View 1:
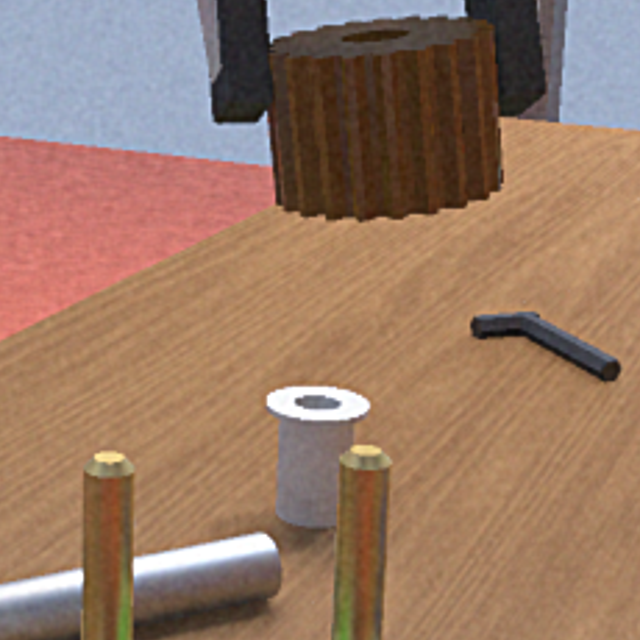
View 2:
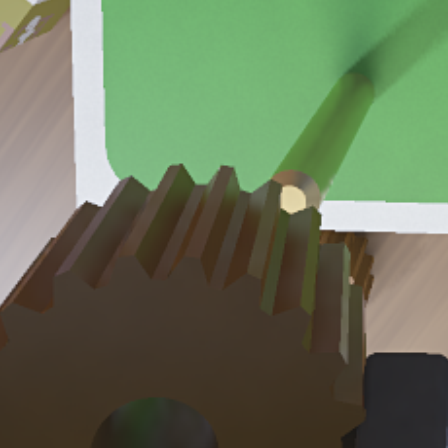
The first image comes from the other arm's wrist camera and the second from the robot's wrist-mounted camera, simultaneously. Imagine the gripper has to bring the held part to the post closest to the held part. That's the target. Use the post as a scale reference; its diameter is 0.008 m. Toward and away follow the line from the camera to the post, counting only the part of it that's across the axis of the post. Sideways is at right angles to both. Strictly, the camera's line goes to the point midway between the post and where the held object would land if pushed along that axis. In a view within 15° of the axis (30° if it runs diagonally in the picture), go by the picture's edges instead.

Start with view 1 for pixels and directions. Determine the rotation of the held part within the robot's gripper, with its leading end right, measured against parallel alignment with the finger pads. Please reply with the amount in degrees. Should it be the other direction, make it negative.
+7
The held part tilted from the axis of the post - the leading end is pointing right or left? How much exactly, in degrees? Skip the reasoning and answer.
right, 7 deg
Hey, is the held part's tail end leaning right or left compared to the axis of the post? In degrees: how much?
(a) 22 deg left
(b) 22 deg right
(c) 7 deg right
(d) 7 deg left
d
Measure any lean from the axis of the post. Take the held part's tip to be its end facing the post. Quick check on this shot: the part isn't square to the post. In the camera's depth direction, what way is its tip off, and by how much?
Away from the camera, 2°
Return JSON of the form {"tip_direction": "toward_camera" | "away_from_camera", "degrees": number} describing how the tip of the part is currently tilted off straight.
{"tip_direction": "away_from_camera", "degrees": 2}
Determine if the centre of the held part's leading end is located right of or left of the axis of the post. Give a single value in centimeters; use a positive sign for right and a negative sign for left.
+0.14
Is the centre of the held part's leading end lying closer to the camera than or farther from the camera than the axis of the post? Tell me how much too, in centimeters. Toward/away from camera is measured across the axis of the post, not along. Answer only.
closer, 0.12 cm
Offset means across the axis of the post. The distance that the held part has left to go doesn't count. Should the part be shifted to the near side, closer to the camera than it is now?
No
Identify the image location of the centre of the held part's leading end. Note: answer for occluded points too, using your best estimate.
(388, 191)
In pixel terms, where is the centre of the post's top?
(366, 450)
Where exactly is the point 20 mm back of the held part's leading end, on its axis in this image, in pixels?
(377, 58)
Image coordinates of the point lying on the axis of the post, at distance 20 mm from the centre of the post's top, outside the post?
(372, 325)
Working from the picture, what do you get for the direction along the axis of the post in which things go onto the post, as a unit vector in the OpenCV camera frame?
[-0.01, 0.97, 0.23]
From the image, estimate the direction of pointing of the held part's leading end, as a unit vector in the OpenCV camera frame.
[0.12, 0.96, 0.24]
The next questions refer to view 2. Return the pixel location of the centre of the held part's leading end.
(197, 325)
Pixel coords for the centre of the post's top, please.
(289, 202)
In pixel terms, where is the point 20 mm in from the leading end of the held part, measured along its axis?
(162, 434)
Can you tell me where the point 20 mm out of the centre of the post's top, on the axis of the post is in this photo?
(256, 258)
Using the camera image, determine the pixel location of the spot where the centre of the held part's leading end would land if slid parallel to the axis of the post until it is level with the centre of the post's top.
(282, 191)
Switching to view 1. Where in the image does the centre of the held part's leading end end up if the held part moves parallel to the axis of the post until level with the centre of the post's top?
(374, 453)
